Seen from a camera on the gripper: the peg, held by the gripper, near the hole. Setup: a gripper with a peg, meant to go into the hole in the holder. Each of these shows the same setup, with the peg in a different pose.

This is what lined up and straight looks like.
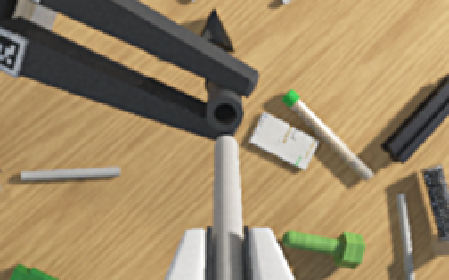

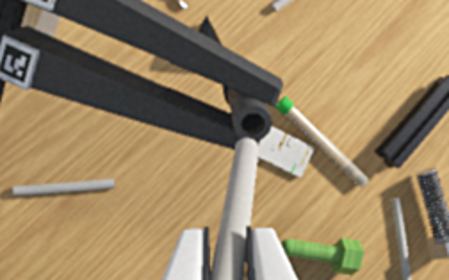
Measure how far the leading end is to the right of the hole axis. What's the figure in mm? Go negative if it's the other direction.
-4.1
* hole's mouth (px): [253, 124]
